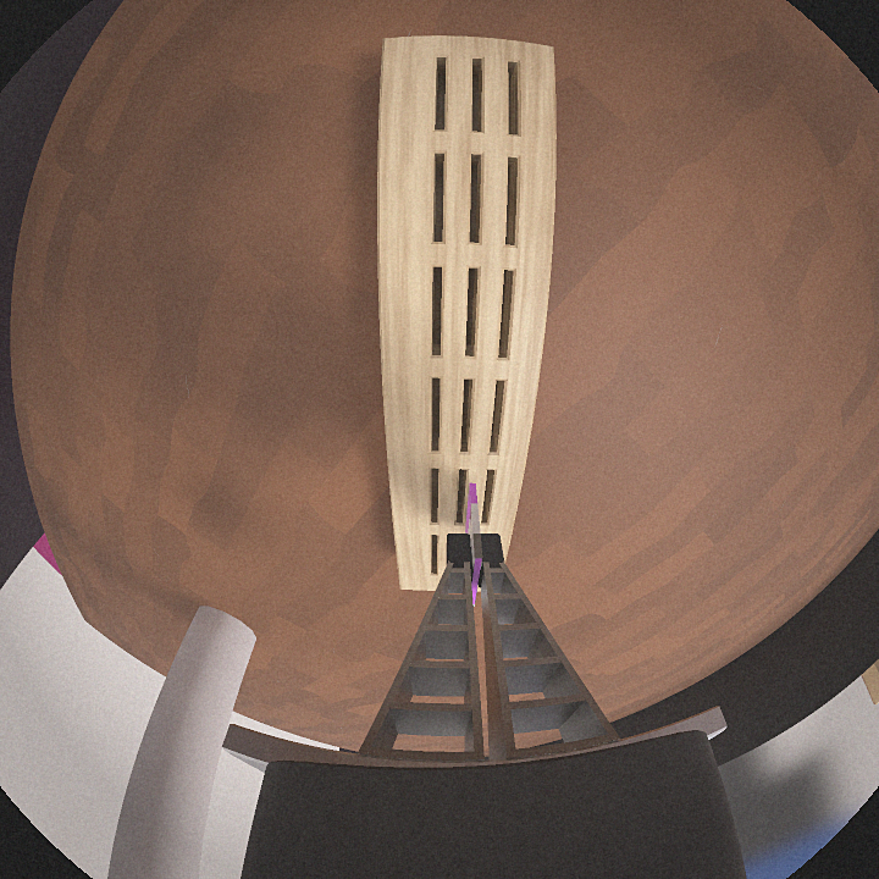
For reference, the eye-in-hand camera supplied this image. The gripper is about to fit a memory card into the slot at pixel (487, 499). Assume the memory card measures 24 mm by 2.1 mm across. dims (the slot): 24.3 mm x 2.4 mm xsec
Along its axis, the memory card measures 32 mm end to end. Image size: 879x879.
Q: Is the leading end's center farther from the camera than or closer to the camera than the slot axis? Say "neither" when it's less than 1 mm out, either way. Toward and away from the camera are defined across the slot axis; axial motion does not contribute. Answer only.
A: farther

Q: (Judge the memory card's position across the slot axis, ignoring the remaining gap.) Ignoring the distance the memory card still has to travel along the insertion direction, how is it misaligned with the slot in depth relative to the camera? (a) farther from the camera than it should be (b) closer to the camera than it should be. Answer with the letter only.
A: a

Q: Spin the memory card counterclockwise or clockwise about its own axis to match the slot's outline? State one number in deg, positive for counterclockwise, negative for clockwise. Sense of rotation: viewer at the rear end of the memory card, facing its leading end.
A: 0

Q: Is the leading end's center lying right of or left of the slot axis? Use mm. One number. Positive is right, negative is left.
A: -6

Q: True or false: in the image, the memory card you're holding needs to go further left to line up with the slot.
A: False

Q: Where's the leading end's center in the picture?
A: [470, 509]

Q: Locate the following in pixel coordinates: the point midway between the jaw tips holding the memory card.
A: [472, 542]

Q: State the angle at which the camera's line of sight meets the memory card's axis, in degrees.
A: 42 degrees

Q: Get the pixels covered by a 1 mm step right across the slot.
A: 2.9

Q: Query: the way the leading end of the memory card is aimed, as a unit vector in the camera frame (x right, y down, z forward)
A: [0.02, -0.51, 0.86]

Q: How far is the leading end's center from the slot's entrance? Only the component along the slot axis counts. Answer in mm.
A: 2 mm

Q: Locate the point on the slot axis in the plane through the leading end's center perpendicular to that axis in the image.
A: [488, 502]

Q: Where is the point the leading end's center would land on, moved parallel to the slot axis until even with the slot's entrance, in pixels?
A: [469, 506]

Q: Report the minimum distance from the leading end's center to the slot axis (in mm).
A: 7 mm
